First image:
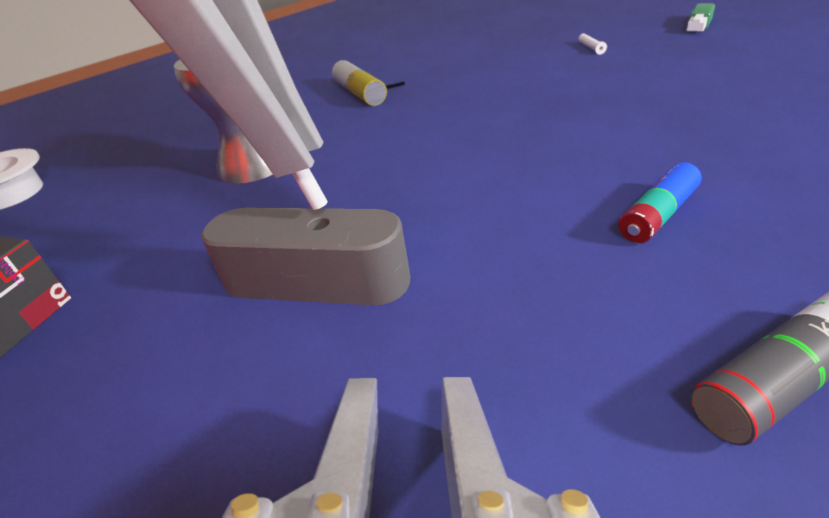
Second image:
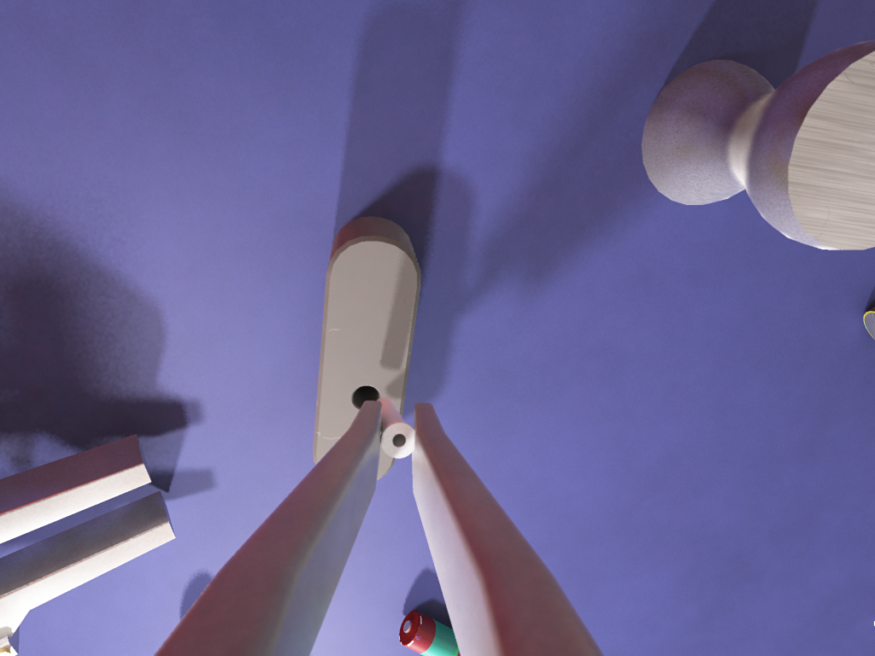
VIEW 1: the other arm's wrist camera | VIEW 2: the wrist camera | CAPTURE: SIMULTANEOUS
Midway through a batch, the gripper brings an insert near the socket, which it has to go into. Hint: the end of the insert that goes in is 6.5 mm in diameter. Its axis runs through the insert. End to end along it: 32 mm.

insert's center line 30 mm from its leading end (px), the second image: (397, 437)
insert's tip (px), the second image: (384, 407)

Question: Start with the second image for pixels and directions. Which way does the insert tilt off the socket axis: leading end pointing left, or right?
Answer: left

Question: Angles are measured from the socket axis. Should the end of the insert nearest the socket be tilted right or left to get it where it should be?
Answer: right
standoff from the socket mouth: 5 mm
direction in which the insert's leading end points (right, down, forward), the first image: [0.39, 0.78, 0.49]
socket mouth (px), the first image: (318, 223)
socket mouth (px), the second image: (366, 398)
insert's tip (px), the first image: (319, 205)
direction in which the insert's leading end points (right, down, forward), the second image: [-0.20, -0.10, 0.97]
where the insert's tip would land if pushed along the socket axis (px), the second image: (383, 399)

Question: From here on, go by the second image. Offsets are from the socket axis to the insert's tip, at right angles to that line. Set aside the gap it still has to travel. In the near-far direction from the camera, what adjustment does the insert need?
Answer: Move it nearer the camera.

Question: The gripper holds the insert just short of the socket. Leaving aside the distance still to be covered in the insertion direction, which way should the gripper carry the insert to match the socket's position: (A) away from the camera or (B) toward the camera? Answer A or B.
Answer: B
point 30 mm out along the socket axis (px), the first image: (298, 154)

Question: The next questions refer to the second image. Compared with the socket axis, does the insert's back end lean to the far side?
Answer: no
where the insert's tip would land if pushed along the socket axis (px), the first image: (322, 216)
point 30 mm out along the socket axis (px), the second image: (366, 456)

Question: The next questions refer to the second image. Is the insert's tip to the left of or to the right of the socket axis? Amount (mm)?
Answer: right, 5 mm

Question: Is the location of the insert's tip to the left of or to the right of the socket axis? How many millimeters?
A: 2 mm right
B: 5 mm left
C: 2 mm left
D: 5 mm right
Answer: D
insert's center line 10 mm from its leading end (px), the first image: (307, 183)

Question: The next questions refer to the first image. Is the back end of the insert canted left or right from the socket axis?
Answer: left

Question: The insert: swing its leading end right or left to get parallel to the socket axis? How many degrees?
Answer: left, 13 degrees

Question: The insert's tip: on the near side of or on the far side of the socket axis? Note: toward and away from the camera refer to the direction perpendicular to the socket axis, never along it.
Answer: far side

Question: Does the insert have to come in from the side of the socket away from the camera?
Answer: Yes
